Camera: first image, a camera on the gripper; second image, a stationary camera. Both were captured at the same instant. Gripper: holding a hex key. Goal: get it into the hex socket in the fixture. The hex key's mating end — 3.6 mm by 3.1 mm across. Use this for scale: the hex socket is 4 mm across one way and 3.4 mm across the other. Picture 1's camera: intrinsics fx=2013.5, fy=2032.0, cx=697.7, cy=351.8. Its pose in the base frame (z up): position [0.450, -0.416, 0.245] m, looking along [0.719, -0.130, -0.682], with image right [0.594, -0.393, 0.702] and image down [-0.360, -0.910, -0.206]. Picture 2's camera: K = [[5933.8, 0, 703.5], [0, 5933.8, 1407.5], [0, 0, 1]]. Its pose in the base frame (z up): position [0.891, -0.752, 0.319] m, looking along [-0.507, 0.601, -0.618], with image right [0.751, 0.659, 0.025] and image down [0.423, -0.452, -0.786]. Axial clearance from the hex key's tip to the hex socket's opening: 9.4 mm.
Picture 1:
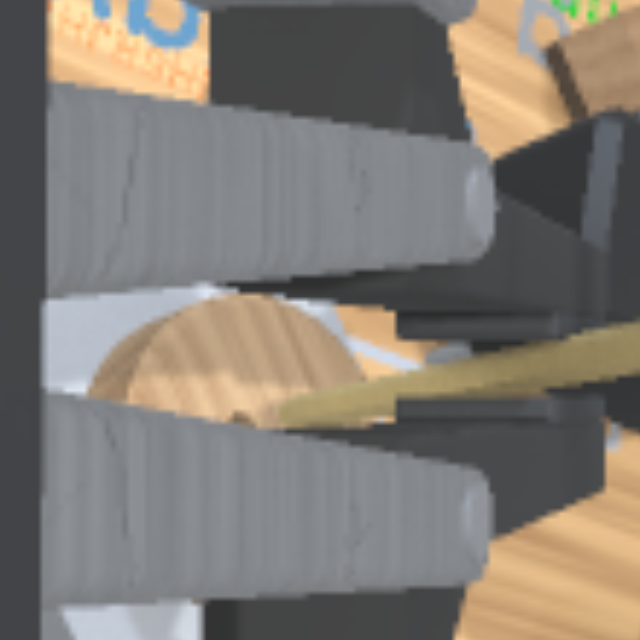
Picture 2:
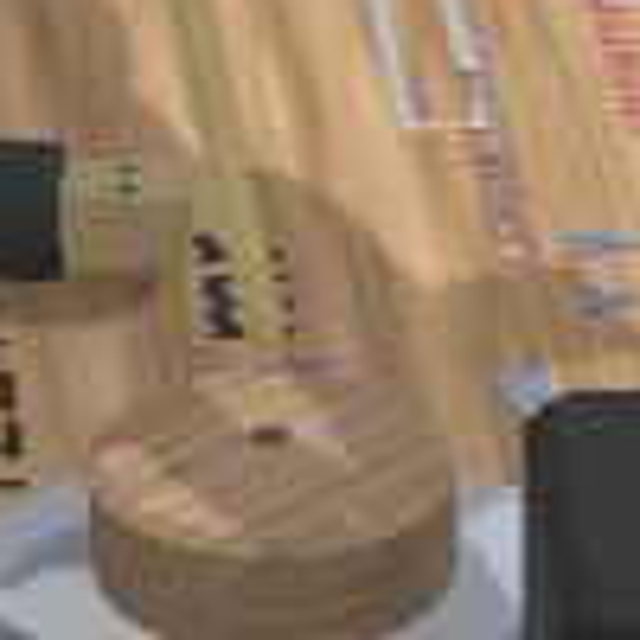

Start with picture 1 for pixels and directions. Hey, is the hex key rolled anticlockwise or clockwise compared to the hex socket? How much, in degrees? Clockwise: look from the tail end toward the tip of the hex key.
Unclear from this view: probably between 32° clockwise and 13° anticlockwise. A closer look or another angle would help.

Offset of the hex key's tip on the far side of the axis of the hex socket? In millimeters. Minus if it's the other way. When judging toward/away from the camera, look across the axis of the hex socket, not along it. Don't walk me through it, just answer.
-0.1

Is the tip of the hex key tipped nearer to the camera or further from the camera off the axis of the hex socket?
Further

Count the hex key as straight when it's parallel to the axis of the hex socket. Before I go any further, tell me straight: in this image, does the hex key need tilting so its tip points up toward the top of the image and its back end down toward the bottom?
No

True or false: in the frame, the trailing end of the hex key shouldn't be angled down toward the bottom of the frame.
True
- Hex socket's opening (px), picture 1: (244, 430)
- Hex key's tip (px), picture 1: (294, 413)
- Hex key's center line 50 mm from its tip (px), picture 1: (514, 371)
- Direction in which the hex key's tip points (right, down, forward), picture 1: [-0.52, 0.09, 0.85]
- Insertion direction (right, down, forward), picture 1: [-0.70, 0.21, 0.68]
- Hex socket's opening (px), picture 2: (269, 434)
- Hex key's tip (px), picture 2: (267, 336)
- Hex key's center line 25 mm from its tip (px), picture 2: (201, 50)
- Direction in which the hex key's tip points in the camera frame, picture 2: [0.18, 0.87, 0.46]
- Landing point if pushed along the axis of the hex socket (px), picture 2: (269, 434)
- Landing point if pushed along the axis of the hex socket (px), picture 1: (243, 430)

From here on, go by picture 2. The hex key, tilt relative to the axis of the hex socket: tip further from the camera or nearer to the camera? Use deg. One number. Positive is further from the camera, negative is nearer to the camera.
-11

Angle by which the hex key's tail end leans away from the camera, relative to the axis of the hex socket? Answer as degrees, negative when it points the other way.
11
